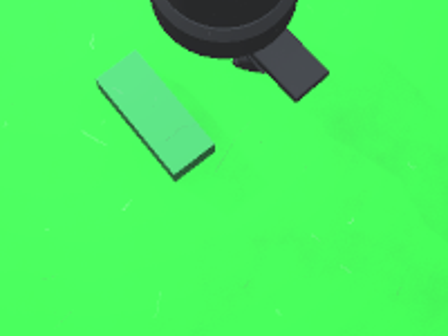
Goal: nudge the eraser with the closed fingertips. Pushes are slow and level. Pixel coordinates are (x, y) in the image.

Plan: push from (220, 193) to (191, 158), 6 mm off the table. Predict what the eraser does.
It slides along with almost no turn.
